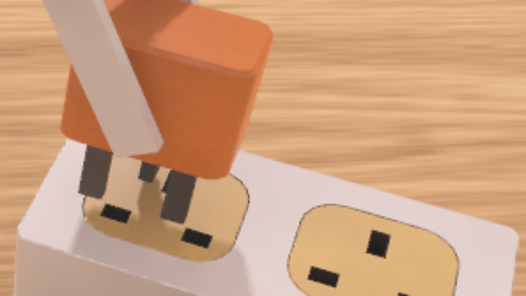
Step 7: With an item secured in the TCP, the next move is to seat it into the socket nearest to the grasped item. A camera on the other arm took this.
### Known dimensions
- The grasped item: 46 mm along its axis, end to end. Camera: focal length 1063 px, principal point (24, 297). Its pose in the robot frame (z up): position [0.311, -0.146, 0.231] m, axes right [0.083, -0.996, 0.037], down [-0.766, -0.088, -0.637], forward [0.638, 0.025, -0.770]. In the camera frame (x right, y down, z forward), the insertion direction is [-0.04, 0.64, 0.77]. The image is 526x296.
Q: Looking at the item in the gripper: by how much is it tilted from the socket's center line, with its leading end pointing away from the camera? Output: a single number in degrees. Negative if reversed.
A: -12.4
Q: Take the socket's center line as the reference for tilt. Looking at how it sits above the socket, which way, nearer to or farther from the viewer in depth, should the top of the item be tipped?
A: Toward the viewer
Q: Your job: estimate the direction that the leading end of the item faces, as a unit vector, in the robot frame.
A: [-0.21, 0.07, -0.98]
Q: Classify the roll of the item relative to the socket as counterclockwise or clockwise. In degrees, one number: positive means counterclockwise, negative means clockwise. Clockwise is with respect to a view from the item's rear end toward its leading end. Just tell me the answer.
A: 0.7
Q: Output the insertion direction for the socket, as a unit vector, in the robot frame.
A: [0.00, 0.00, -1.00]
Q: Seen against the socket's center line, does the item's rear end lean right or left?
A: Right
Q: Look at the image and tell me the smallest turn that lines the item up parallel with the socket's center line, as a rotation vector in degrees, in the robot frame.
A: [-4, -12, 0]
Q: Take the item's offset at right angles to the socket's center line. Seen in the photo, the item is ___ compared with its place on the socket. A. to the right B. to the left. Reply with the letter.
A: B
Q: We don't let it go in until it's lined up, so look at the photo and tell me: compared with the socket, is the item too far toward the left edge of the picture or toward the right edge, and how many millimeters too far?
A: Toward the left edge, 7.1 mm
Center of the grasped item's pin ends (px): (141, 188)
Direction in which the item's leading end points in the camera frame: [-0.12, 0.77, 0.62]
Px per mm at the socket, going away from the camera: 2.6
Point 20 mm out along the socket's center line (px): (177, 145)
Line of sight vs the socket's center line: 45.7°
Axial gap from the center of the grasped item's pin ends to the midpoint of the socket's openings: 3.6 mm
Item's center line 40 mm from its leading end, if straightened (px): (162, 66)
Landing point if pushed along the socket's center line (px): (139, 198)
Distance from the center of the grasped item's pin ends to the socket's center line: 7.1 mm
